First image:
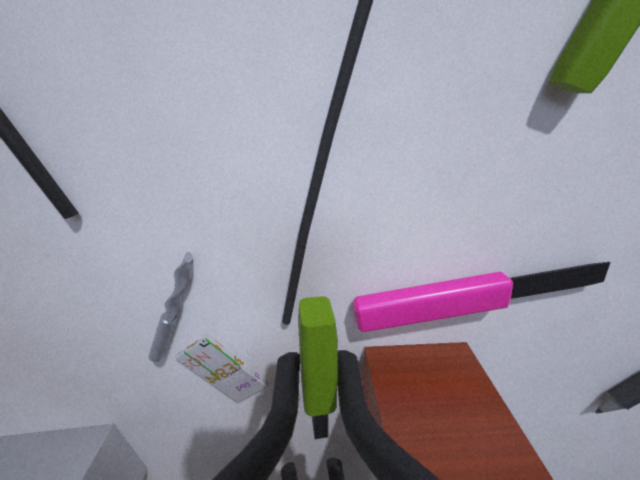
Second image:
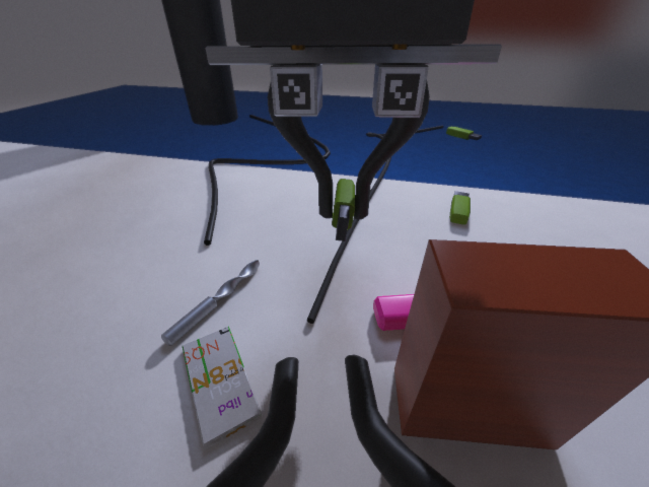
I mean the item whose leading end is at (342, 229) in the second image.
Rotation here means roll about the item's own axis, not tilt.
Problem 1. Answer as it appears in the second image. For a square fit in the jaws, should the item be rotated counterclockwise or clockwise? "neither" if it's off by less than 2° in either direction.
Counterclockwise
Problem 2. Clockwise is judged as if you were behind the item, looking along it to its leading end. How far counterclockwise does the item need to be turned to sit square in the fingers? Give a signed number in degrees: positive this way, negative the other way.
-6.6
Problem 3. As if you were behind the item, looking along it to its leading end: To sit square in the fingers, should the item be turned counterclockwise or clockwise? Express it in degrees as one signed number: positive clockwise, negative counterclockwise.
6.6
